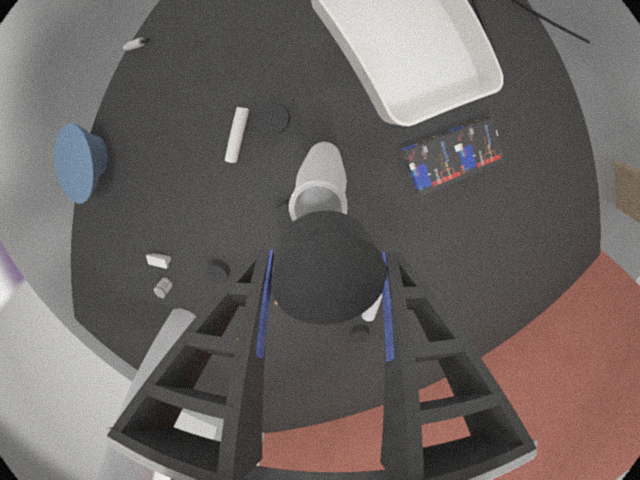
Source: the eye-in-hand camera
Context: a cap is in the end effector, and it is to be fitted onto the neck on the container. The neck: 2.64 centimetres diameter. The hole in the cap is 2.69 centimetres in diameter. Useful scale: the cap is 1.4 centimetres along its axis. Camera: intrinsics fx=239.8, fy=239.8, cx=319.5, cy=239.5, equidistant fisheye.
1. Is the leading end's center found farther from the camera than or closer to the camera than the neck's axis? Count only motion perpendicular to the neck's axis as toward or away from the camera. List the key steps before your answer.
Leading end at [324, 256], neck at [317, 209]
Gap along the axis ≈ 39.5 mm
Pushed straight on, it lands at [326, 207]
Its miss has a component of 2.4 px closer to the camera
Scale that way ≈ 2.08 px/mm
Offset = 2.4 / 2.08 = 1.2 mm
Answer: Closer

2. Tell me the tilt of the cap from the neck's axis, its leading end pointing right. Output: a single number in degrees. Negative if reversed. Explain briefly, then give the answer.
Leading end at [324, 256]
10 mm back along its center line: [328, 276]
If it were straight, that would be at [323, 276]
The difference has a component of 5.2 px right
At about 3.78 px/mm, that's 5.2 / 3.78 = 1.4 mm
Its tail end leans asin(1.4 / 10) = 8° that way, so its leading end points left
Answer: -8

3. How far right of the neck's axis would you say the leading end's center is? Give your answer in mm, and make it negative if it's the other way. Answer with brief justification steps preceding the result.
Leading end at [324, 256], neck at [317, 209]
Gap along the axis ≈ 39.5 mm
Pushed straight on, it lands at [326, 207]
Its miss has a component of 8.1 px right
Scale that way ≈ 2.24 px/mm
Offset = 8.1 / 2.24 = 3.6 mm
Answer: +3.6
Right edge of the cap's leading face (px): [371, 256]
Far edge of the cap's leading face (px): [320, 293]
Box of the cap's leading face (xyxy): [274, 210, 372, 293]
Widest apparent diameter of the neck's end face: 56 px
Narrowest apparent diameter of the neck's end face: 52 px
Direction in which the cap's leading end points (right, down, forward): [-0.10, -0.48, 0.87]
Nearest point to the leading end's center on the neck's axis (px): [312, 258]
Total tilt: 8 degrees
